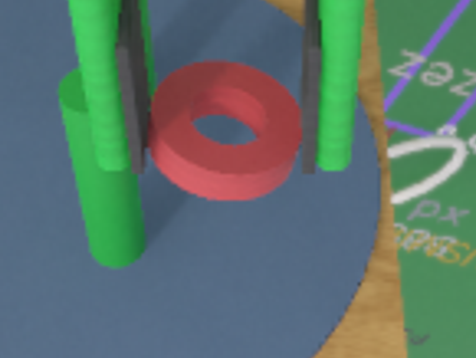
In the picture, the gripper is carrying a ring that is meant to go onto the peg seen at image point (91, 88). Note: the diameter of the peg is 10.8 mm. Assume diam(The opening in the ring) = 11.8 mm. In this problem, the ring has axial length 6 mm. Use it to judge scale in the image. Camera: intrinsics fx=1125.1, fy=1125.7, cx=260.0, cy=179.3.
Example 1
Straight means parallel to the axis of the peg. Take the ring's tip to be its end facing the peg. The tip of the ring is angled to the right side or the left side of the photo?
It is angled to the left side.
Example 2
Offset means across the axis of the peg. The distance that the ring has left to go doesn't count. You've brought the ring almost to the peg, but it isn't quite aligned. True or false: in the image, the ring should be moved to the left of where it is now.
True
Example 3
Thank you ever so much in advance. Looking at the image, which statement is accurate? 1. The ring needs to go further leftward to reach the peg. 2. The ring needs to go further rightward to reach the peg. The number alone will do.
1
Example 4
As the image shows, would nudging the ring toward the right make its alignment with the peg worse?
Yes
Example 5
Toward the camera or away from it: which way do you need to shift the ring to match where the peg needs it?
Away
